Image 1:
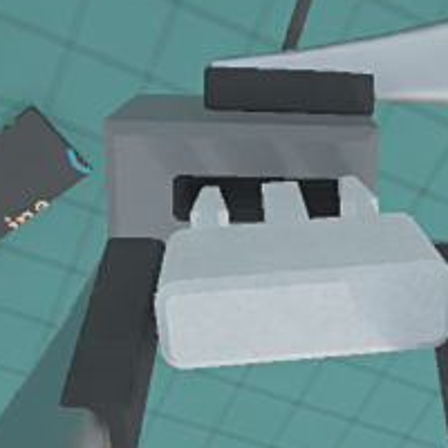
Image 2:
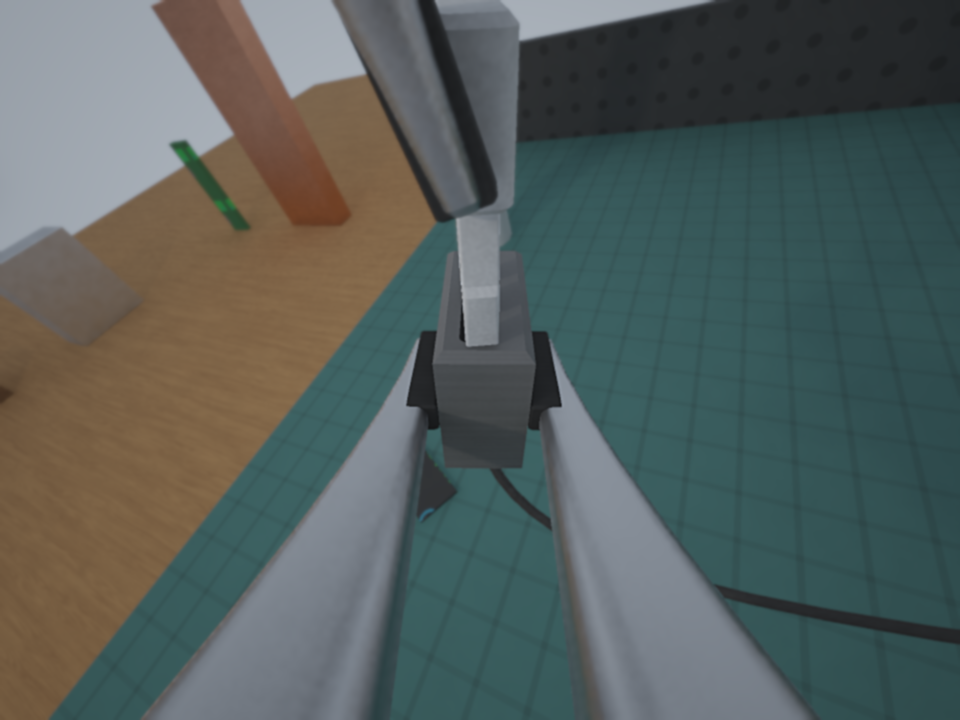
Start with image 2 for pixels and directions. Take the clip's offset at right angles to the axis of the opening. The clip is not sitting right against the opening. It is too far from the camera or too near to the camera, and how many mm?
Too near to the camera, by 3 mm.
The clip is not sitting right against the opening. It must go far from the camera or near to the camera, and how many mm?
Far from the camera, by 3 mm.
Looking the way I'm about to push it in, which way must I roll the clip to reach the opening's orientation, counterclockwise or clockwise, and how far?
Clockwise, 5°.
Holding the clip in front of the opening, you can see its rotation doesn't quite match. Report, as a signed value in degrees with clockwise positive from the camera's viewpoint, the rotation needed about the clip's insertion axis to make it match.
+5 degrees
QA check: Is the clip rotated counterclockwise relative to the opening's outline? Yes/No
Yes
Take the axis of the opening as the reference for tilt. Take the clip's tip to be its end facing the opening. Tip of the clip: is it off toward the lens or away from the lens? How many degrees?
Away from the lens, 3°
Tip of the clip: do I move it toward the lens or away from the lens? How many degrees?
Toward the lens, 3°
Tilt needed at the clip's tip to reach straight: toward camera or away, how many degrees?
Toward, 3°
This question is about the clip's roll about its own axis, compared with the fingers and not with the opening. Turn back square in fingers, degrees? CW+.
+4°
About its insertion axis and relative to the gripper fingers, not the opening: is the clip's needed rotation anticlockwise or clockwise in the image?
clockwise
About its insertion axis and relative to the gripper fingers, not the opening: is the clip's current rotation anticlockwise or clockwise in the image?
anticlockwise
